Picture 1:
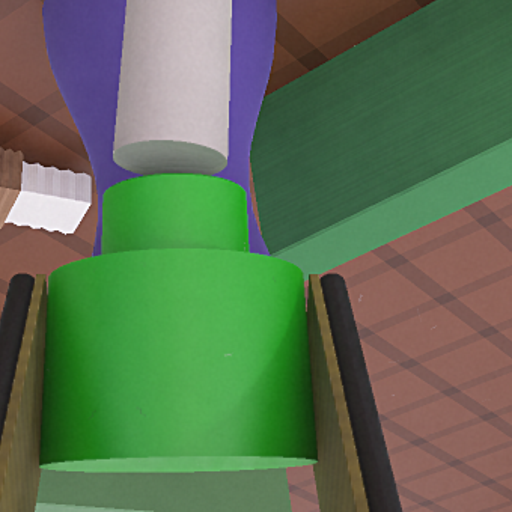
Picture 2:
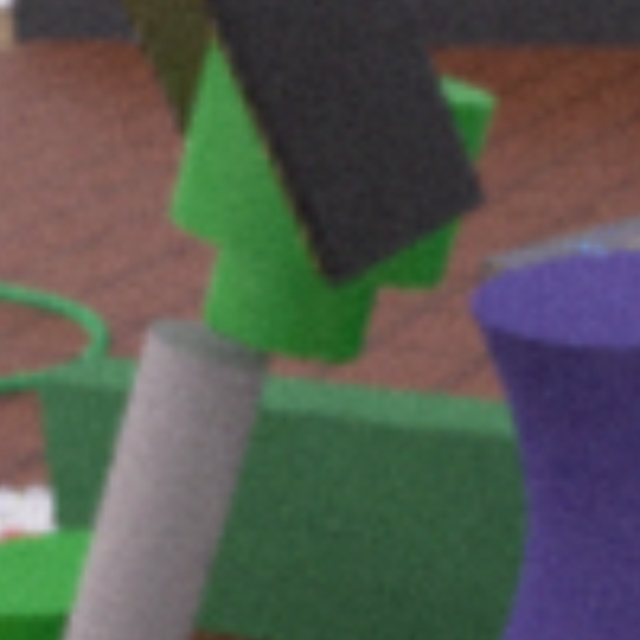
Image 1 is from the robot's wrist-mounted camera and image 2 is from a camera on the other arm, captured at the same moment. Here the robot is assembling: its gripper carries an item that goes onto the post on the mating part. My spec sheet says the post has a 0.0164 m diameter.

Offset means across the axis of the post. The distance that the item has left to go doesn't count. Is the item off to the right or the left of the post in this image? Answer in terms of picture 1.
The right
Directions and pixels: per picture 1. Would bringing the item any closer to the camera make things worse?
No
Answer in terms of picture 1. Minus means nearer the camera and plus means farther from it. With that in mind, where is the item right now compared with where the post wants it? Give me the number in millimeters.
+9.8 mm
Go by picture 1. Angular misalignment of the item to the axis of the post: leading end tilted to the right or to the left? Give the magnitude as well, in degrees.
left, 3.9°
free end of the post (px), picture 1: [170, 160]
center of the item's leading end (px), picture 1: [174, 195]
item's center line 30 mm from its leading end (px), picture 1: [177, 413]
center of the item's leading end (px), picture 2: [281, 337]
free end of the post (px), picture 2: [211, 343]
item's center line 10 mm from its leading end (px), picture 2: [300, 264]
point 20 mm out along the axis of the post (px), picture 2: [252, 197]
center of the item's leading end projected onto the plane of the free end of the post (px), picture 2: [277, 351]
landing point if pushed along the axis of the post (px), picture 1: [175, 182]
